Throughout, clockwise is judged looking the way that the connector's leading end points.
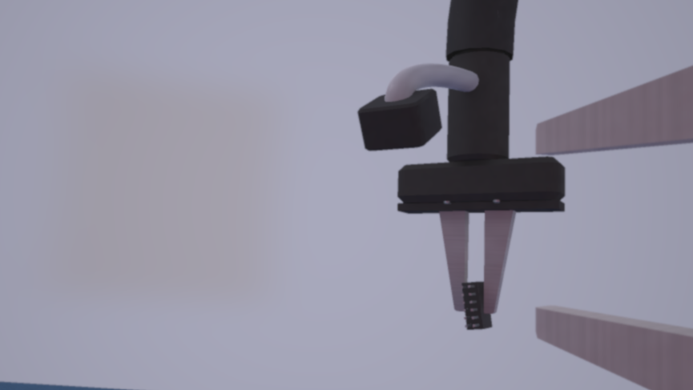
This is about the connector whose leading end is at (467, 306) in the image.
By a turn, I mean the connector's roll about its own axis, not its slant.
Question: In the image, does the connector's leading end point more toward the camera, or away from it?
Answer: toward
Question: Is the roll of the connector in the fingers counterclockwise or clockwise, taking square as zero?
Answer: clockwise
